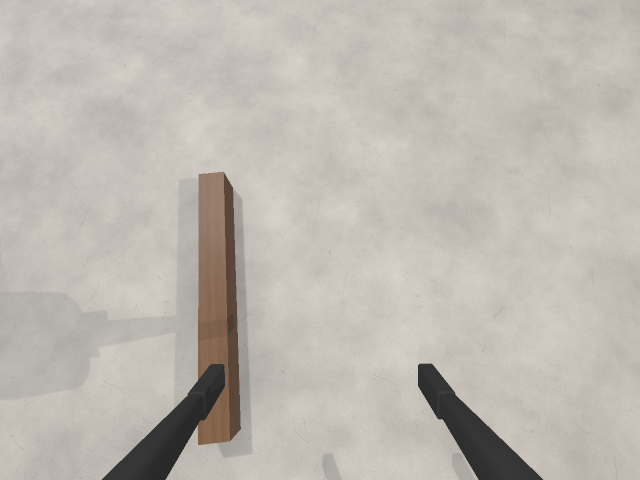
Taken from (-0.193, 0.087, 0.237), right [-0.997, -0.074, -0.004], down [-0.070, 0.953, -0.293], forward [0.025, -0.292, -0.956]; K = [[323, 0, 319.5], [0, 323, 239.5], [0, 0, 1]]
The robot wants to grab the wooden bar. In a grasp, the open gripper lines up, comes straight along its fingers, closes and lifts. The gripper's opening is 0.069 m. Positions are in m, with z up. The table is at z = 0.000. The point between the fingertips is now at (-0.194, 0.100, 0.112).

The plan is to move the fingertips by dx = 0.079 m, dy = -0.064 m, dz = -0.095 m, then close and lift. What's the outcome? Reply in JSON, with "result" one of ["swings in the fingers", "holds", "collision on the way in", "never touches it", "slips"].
{"result": "holds"}

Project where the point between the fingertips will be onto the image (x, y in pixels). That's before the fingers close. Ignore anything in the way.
(215, 253)

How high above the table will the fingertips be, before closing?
0.018 m

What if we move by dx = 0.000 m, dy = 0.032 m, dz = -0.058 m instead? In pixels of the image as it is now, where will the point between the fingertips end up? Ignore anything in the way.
(316, 432)

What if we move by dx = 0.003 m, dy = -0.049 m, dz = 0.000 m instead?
(322, 244)

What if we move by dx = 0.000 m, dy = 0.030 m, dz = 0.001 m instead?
(314, 474)

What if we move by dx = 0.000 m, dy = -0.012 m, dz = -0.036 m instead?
(323, 340)

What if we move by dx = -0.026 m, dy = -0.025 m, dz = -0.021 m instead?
(384, 314)

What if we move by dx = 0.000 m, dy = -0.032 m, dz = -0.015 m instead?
(326, 292)

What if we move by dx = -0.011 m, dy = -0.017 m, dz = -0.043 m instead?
(344, 330)
